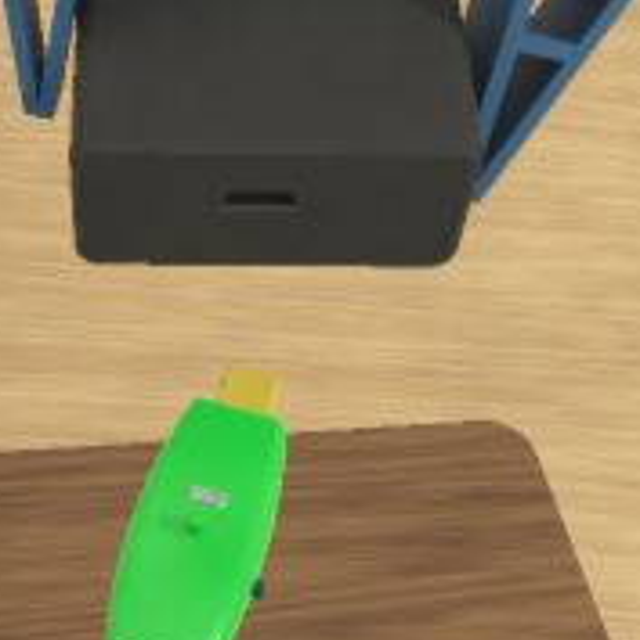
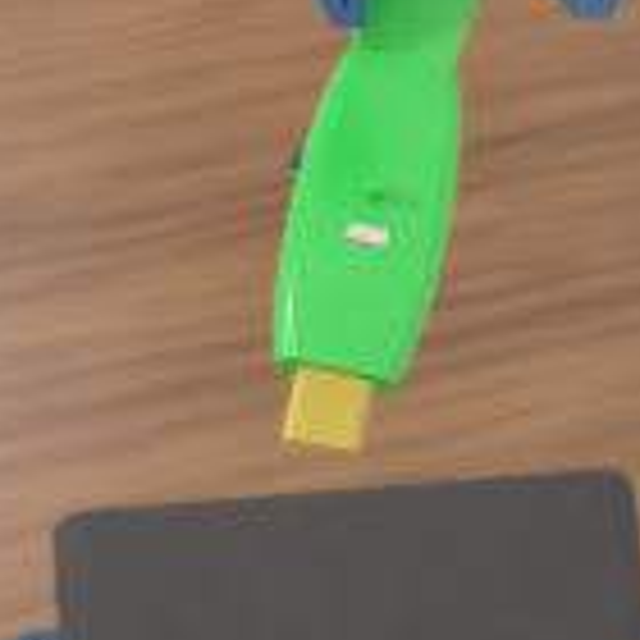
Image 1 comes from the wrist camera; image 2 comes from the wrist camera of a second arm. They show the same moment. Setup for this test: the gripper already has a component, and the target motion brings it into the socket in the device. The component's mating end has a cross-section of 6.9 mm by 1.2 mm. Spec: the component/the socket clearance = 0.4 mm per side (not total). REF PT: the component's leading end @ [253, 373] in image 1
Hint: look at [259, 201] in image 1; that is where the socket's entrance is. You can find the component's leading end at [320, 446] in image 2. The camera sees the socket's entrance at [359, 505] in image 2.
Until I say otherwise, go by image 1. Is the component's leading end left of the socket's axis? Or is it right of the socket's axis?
left
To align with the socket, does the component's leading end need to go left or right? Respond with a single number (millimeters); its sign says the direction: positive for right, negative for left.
1.3
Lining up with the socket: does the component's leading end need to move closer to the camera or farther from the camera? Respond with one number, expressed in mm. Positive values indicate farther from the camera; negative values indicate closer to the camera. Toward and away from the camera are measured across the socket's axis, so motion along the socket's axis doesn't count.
-19.1
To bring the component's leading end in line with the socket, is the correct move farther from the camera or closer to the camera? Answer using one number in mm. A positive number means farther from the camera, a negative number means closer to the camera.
-19.1
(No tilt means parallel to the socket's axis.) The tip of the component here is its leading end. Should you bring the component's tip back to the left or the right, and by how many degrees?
The left, 17°
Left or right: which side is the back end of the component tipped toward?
Left
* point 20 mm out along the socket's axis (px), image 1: [265, 355]
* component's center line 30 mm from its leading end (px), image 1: [176, 602]
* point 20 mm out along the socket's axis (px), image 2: [335, 256]
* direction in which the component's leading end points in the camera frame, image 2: [-0.18, 0.92, -0.35]
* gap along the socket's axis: 9.0 mm
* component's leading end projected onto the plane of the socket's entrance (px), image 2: [330, 548]
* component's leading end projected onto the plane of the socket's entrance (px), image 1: [251, 310]
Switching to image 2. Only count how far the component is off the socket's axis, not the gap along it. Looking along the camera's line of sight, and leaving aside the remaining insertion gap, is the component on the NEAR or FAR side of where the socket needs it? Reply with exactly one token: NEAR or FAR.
FAR
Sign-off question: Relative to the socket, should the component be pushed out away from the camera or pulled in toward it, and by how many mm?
In toward the camera, 19.0 mm
